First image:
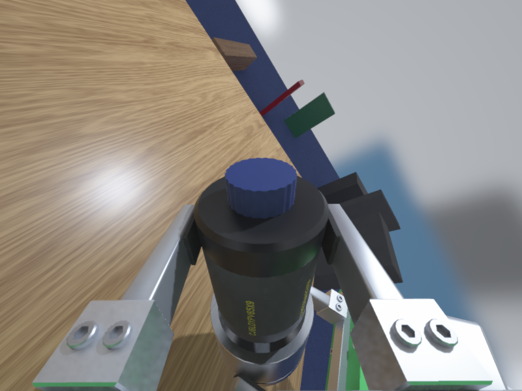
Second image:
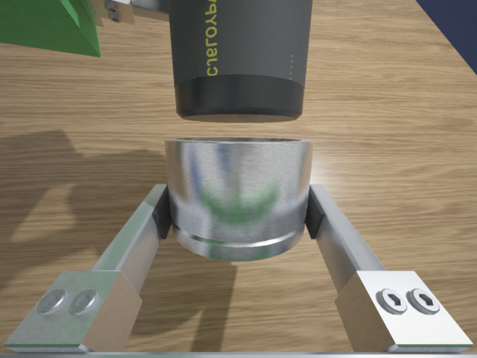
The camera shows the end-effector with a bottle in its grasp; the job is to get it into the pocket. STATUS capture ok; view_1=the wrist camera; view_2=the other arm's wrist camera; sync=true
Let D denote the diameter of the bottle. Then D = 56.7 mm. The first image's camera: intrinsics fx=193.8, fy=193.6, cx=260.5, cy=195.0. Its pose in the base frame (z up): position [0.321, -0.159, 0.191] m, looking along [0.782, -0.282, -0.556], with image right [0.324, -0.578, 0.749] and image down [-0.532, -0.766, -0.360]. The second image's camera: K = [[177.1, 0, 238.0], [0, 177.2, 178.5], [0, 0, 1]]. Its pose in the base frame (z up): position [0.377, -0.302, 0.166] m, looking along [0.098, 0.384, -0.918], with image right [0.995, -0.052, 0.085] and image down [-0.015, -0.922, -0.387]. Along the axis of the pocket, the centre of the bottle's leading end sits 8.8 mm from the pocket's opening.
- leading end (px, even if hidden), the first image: (262, 292)
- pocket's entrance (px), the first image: (261, 299)
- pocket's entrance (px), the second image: (239, 138)
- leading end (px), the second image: (239, 119)
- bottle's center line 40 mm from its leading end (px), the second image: (240, 20)
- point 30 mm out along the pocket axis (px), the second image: (239, 70)
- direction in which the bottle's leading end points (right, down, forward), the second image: [-0.01, 0.97, 0.25]
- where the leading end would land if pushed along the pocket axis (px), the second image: (239, 138)
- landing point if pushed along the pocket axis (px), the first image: (262, 299)
